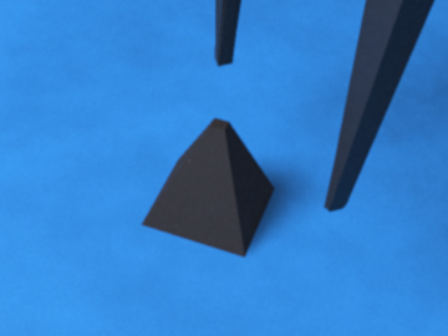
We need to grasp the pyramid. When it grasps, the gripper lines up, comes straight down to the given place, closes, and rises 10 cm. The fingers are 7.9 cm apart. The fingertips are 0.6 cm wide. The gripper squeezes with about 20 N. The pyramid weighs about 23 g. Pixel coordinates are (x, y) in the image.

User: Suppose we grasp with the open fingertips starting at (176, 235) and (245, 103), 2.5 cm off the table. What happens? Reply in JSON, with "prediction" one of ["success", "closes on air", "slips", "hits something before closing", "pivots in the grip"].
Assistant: {"prediction": "success"}
